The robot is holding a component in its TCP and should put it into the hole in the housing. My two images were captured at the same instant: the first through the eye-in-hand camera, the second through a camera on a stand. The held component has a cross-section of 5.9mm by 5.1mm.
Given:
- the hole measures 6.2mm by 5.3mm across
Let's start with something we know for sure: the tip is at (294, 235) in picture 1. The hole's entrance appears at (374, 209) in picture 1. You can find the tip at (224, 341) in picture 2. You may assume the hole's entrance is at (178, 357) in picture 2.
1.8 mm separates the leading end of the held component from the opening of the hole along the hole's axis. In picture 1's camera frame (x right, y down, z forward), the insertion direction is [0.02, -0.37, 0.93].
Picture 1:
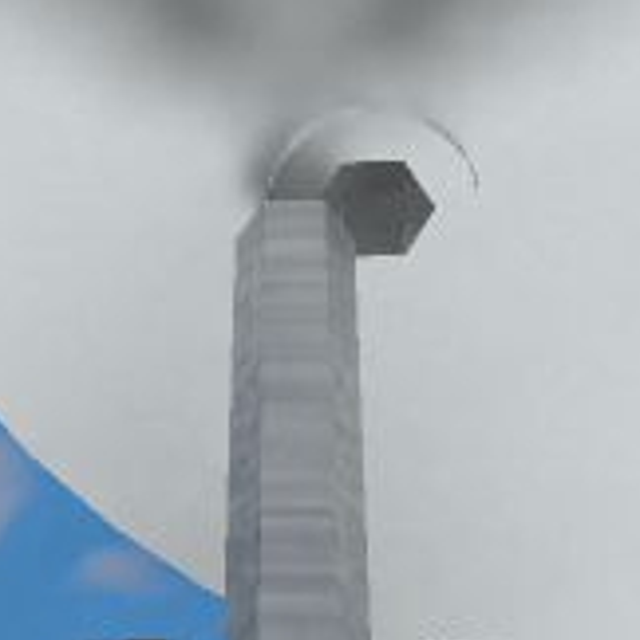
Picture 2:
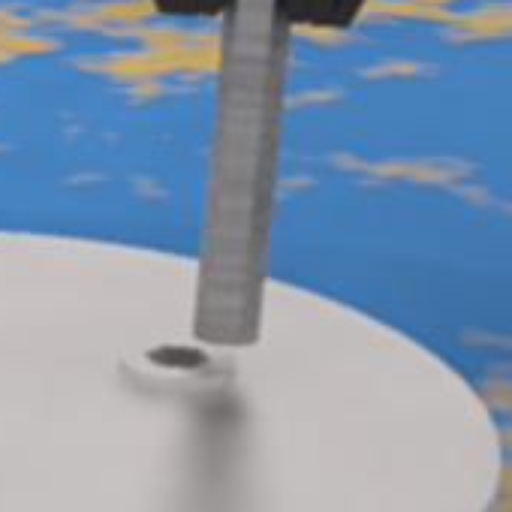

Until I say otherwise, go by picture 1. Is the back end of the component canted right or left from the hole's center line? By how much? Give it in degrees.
0 degrees
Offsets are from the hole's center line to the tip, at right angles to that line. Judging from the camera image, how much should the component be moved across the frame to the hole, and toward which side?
4.0 mm toward the right
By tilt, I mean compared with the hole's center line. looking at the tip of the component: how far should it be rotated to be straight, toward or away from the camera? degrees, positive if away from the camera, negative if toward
+11°
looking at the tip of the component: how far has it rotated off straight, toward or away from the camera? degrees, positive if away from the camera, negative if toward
-11°
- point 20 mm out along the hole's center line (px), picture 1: (388, 433)
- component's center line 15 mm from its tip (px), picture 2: (242, 170)
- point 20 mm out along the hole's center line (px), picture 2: (194, 137)
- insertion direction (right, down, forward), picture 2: [-0.01, 0.89, 0.46]
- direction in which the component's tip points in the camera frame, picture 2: [-0.06, 0.96, 0.28]
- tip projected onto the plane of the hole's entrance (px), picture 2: (223, 359)
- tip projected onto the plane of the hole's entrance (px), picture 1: (295, 218)
